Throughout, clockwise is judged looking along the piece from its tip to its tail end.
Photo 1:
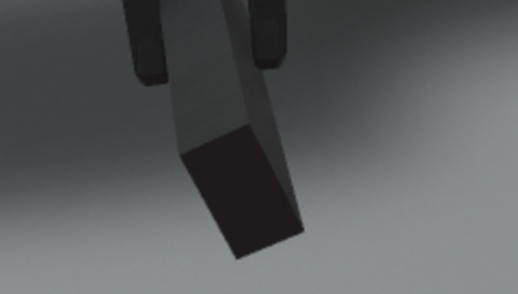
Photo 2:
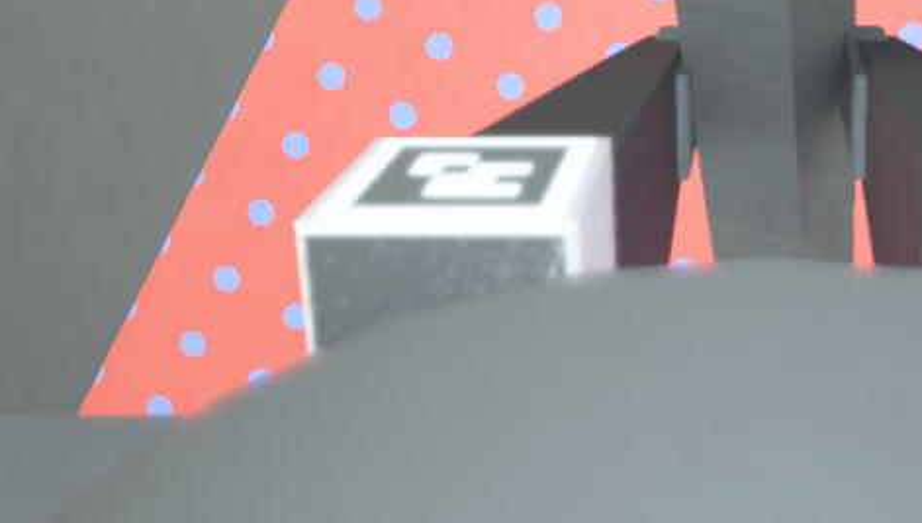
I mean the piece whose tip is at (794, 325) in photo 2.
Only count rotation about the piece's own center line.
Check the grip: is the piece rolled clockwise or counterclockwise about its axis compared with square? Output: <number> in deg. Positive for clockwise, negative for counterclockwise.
-19.1
